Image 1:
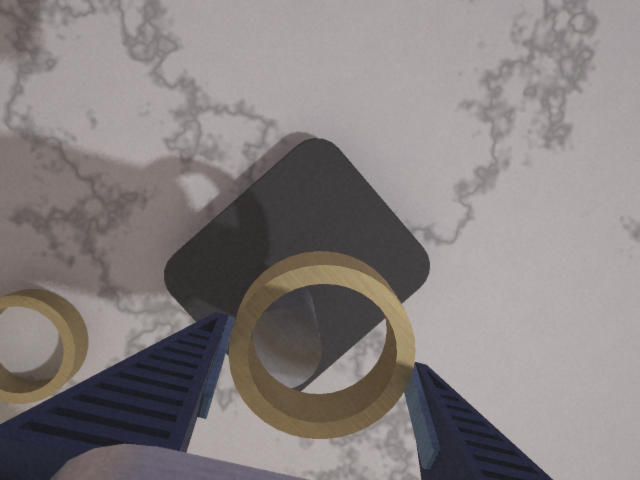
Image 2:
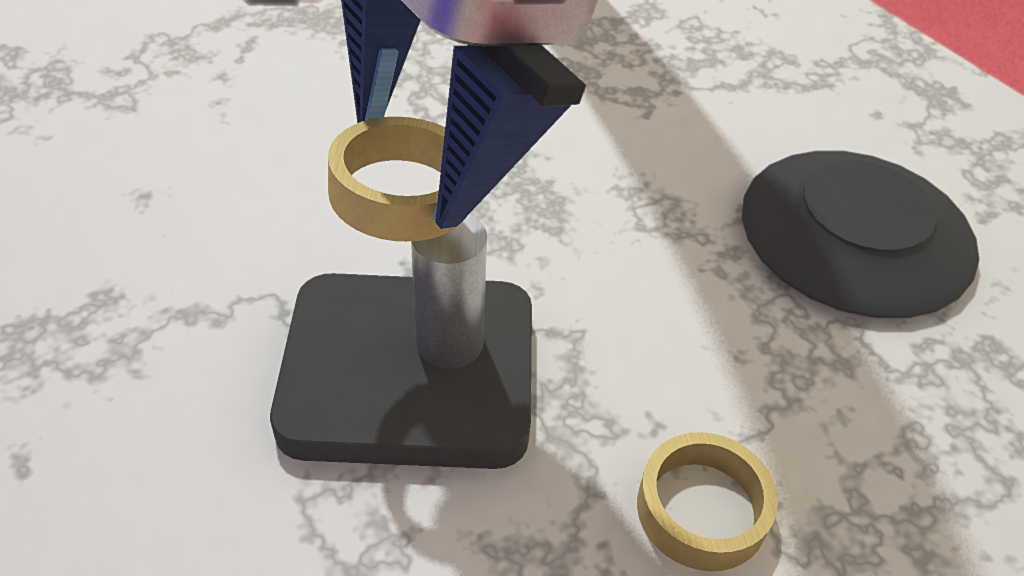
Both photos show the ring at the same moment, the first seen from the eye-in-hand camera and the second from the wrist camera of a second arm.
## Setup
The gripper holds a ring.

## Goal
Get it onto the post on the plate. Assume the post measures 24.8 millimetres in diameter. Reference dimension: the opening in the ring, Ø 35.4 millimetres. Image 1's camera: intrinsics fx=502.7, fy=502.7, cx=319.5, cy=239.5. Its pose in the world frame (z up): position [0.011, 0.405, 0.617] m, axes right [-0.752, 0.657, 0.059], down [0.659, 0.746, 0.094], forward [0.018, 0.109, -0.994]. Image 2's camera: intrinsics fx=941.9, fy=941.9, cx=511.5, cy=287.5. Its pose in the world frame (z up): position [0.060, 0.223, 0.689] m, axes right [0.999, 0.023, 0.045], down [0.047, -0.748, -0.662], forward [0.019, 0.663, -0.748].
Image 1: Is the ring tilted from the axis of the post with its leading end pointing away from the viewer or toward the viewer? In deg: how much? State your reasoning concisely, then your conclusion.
Leading end at (319, 332)
10 mm back along its center line: (322, 348)
If it were straight, that would be at (322, 344)
The difference has a component of 4.6 px away from the viewer
At about 3.99 px/mm, that's 4.6 / 3.99 = 1.2 mm
Its tail end leans asin(1.2 / 10) = 7° that way, so its leading end points toward the viewer
=> toward, 7 degrees
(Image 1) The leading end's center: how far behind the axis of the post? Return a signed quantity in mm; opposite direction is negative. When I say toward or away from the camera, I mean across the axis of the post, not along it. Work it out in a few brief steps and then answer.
Image 1: leading end at (319, 332), post at (280, 349)
Image 2: leading end at (401, 194), post at (449, 235)
Let g be the gap along the axis, d the offset away from image 1's camera, and s the offset to the right in image 1
s ≈ 11.3 mm
In image 1 it looks -4.9 mm out along the axis: 0.3 g + 0.95 d - 0.11 s = -4.9
In image 2 it looks 12.7 mm out along the axis: 0.7 g + 0.53 d + 0.48 s = 12.7
Solving: g = 17.5 mm, d = -9.4 mm
=> -9.4
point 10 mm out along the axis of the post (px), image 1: (279, 361)
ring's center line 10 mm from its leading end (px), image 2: (402, 169)
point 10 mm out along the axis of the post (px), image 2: (448, 213)
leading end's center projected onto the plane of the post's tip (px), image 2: (403, 234)
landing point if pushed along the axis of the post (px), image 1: (316, 316)
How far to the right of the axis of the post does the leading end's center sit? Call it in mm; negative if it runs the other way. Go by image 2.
-14.7
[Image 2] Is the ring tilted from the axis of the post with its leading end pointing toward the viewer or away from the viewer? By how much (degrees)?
toward, 4 degrees
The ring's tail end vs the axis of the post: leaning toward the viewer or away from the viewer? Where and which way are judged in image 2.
away
